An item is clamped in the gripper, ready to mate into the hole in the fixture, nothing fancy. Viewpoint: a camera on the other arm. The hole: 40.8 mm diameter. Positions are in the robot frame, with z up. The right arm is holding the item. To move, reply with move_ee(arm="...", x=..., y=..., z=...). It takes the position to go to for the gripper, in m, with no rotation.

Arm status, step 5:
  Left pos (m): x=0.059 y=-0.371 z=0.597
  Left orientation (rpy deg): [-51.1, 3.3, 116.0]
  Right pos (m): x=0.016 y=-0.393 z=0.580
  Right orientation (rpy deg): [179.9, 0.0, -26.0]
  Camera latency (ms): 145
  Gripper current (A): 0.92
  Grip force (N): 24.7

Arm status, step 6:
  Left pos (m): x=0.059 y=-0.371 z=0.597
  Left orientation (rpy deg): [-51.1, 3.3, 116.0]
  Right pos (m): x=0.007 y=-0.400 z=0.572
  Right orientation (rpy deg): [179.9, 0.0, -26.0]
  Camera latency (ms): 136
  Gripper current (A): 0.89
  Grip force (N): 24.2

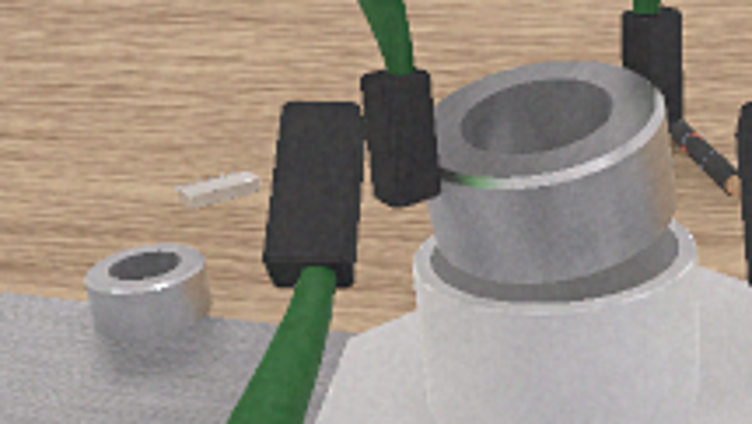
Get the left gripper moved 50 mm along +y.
move_ee(arm="left", x=0.059, y=-0.321, z=0.597)

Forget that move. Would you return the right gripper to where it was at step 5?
move_ee(arm="right", x=0.016, y=-0.393, z=0.580)
